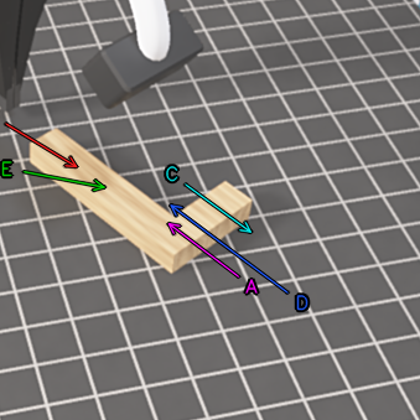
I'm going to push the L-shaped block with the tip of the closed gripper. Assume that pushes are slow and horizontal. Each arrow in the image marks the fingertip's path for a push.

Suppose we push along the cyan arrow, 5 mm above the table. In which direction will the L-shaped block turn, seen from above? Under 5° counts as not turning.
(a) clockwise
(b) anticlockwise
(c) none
a
